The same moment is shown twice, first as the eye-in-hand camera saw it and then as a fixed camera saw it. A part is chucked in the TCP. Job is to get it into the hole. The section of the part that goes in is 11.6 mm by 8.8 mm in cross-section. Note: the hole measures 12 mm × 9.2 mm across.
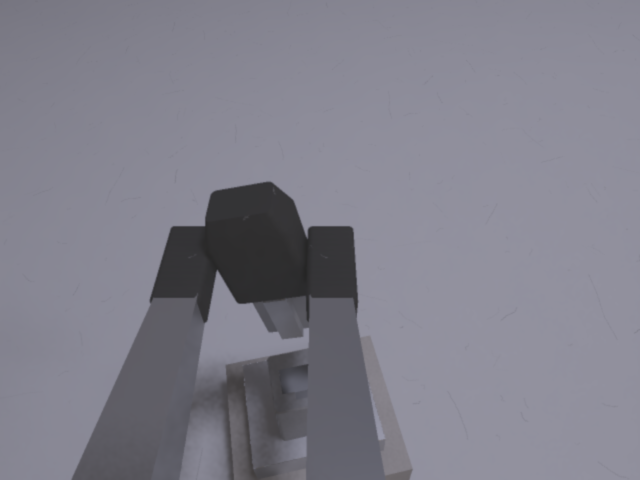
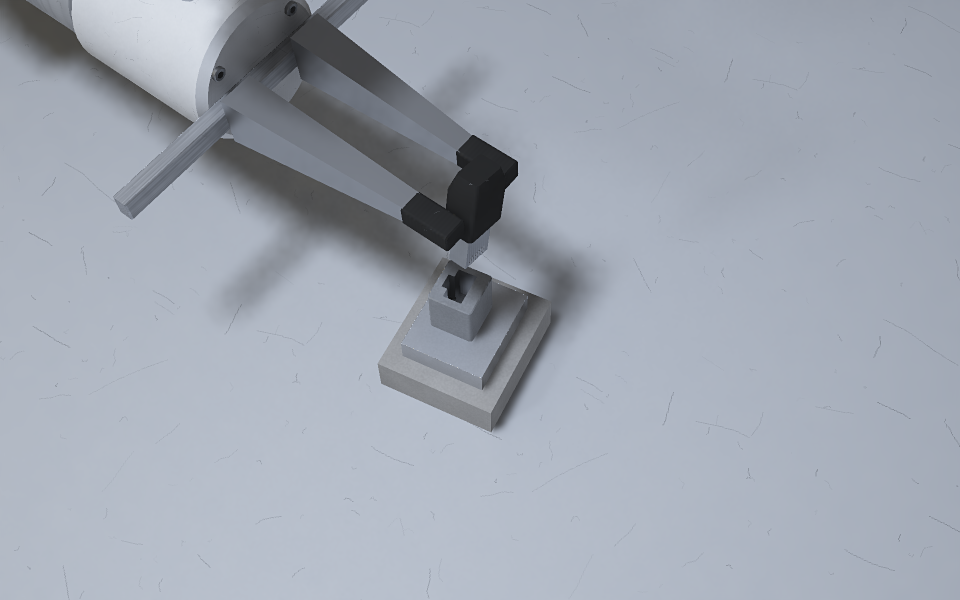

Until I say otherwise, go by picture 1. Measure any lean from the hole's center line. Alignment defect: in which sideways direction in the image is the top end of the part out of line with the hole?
Left

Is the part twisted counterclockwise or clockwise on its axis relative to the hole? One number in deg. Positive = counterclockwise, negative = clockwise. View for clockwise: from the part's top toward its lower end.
-12

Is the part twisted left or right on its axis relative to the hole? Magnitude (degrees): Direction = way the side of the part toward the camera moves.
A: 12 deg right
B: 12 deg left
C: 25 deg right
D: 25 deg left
B

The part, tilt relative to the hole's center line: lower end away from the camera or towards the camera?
Towards

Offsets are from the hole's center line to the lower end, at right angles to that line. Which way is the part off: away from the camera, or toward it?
away

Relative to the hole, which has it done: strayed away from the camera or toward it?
away
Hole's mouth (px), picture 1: (302, 377)
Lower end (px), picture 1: (293, 318)
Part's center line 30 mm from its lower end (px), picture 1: (253, 231)
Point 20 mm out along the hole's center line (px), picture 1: (297, 337)
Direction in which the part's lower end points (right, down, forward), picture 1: [0.21, 0.66, 0.72]
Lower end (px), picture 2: (468, 254)
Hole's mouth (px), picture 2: (459, 286)
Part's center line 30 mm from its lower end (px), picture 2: (476, 189)
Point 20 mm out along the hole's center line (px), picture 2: (458, 253)
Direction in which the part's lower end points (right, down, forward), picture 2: [-0.09, 0.63, 0.77]
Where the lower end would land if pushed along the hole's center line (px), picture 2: (469, 290)
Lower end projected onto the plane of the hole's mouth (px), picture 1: (300, 364)
